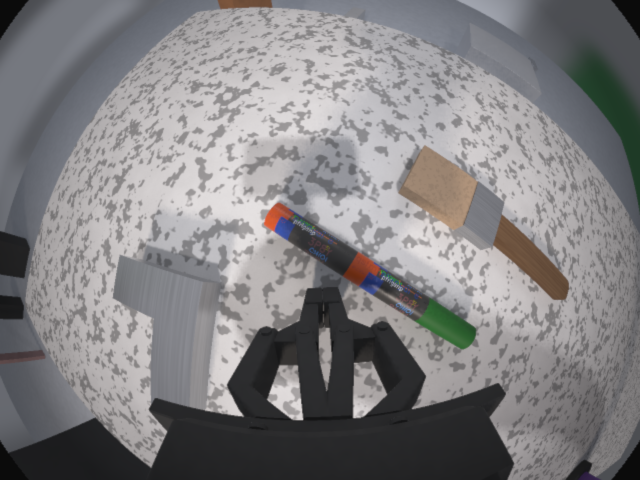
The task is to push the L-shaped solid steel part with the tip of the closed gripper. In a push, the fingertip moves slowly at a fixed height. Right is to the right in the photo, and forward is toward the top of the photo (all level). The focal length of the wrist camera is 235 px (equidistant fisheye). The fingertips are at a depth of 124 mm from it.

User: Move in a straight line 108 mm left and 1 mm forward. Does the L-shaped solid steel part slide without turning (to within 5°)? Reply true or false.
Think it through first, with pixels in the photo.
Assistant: The push goes from [322, 300] to [156, 289].
In the photo, it goes mostly left.
The center of mass is at [169, 328]. Projected to the push's height, it's at [174, 327].
The push's line passes above the center of mass.
Pushing left, above the center of mass, turns it counterclockwise.
Answer: false
